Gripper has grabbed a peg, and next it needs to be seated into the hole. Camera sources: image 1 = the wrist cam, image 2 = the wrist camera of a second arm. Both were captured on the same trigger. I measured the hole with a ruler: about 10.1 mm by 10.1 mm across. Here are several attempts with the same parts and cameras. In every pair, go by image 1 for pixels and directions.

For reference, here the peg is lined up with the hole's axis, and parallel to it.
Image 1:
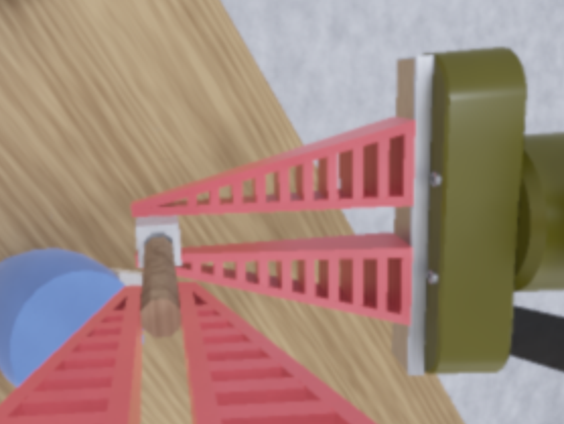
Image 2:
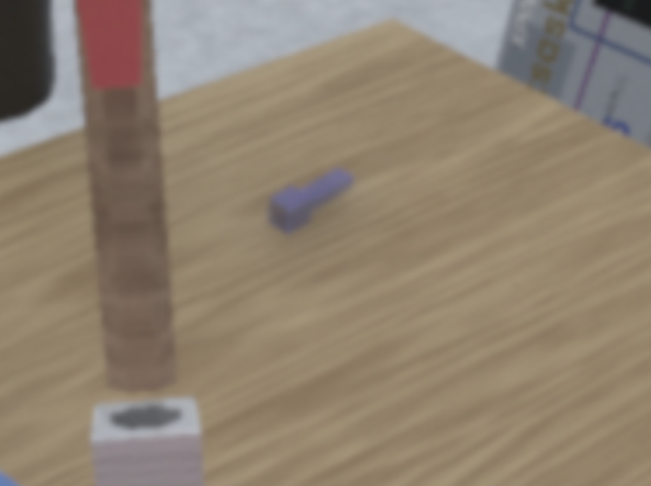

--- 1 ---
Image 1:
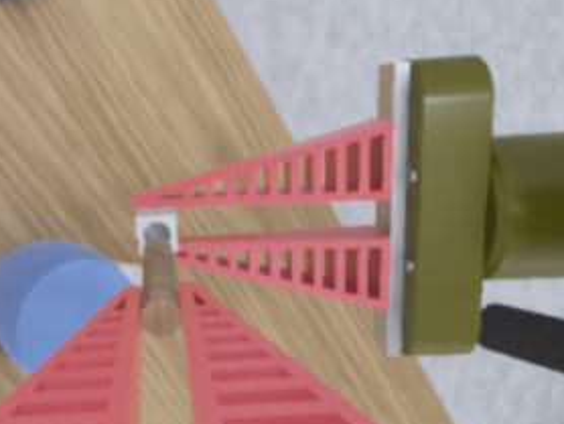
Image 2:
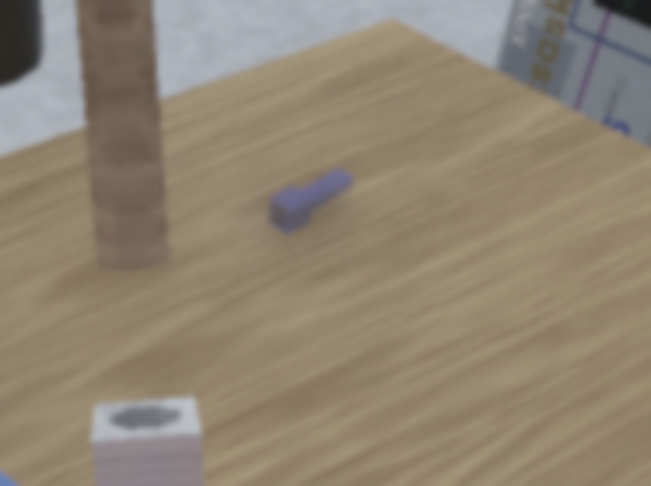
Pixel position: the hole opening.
[157, 235]
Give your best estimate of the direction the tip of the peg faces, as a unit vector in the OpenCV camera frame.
[0.03, -0.21, 0.98]

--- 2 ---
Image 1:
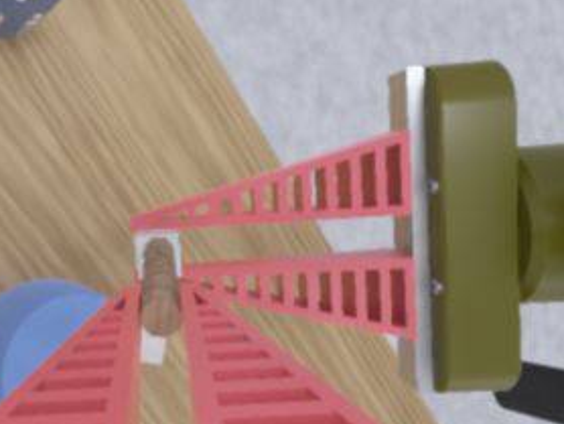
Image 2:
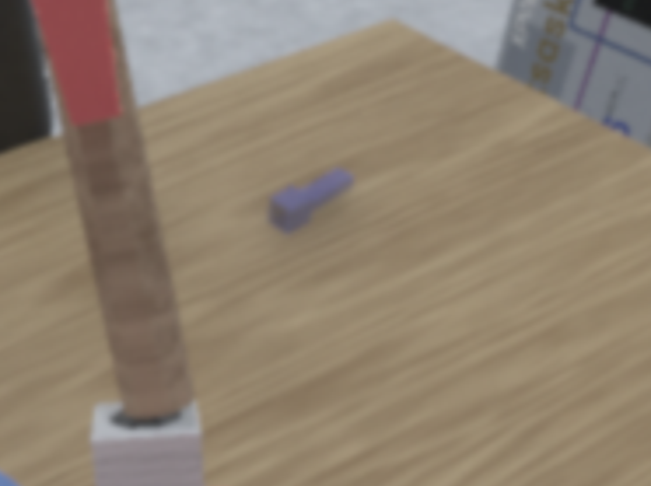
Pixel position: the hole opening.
[158, 256]
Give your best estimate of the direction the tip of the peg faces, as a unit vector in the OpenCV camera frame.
[0.04, -0.22, 0.97]

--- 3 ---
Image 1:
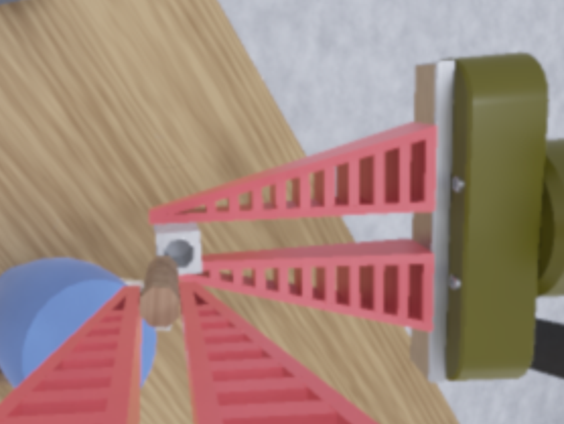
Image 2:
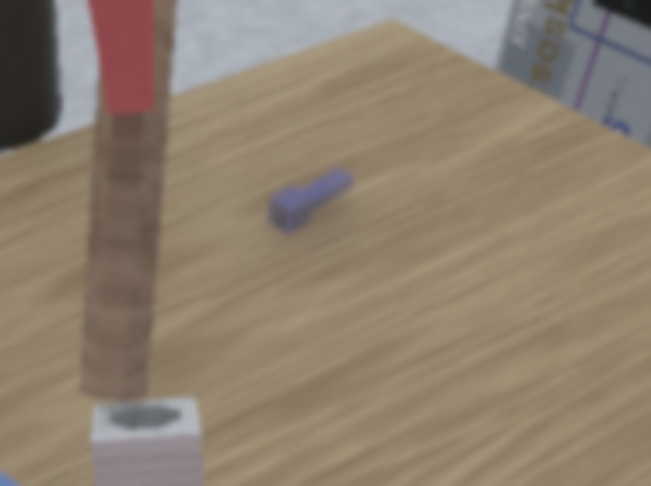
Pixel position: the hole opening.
[179, 254]
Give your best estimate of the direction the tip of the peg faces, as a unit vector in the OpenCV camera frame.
[0.07, -0.06, 1.00]

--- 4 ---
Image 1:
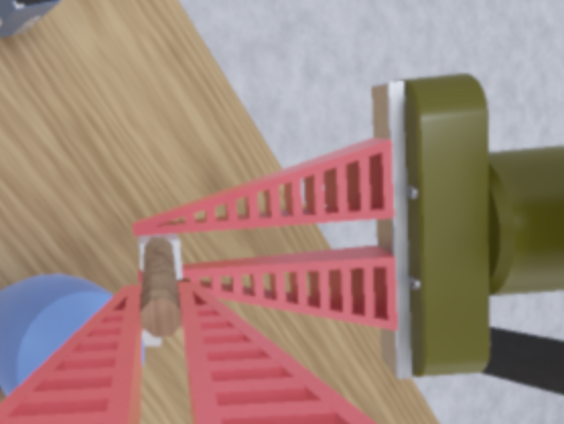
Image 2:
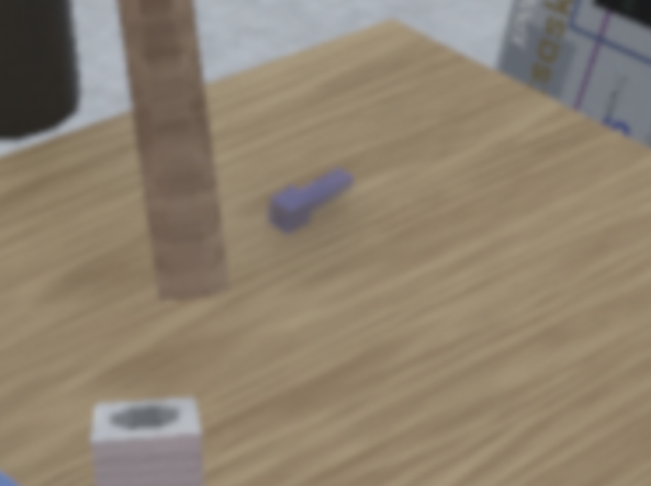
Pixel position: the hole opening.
[160, 261]
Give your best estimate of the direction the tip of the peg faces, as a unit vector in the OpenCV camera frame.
[0.04, -0.22, 0.97]
